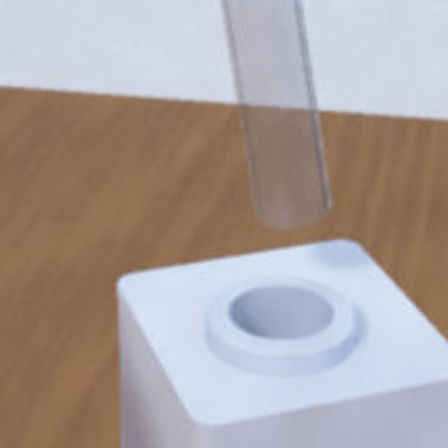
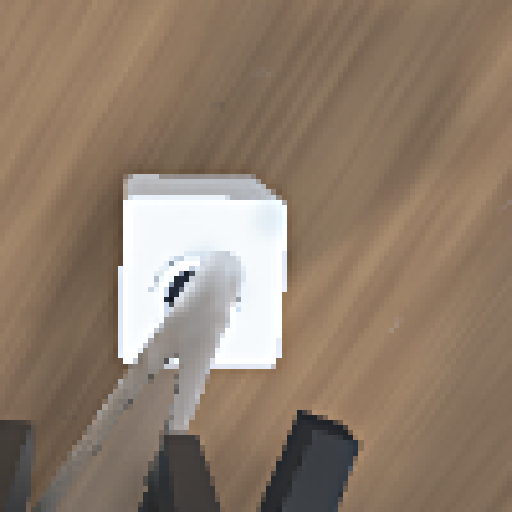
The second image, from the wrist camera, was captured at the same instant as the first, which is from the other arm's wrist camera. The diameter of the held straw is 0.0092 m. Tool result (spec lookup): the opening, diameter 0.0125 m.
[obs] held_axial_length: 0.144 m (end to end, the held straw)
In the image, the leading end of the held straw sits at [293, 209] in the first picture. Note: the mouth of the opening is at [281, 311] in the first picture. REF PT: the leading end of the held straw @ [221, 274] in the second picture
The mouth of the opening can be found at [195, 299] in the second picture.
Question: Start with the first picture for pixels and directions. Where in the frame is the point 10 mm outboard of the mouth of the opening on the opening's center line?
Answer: [282, 235]
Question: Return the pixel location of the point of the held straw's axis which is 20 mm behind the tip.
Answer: [270, 58]
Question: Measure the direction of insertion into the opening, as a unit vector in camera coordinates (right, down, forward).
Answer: [0.00, 0.96, 0.29]
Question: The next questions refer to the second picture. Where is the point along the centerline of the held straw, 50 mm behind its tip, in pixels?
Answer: [194, 325]
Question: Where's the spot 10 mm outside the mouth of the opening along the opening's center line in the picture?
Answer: [198, 309]
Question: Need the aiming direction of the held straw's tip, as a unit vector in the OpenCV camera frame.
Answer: [0.18, -0.31, 0.93]
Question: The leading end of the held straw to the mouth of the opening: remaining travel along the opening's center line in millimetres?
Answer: 9 mm
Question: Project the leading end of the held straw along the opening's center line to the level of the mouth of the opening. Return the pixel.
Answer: [217, 266]
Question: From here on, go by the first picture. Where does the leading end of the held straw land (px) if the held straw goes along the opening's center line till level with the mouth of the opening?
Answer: [292, 279]
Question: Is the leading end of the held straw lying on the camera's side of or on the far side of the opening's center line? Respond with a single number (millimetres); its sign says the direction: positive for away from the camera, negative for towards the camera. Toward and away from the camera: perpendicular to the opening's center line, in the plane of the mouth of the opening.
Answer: +8
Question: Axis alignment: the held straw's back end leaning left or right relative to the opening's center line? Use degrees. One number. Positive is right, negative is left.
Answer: -9
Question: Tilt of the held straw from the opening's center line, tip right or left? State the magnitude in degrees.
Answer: right, 9°
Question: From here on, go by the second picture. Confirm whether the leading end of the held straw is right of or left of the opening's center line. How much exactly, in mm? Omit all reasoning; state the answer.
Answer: right, 4 mm
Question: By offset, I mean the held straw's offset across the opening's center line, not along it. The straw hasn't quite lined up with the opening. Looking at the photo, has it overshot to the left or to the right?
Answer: It has overshot to the right.
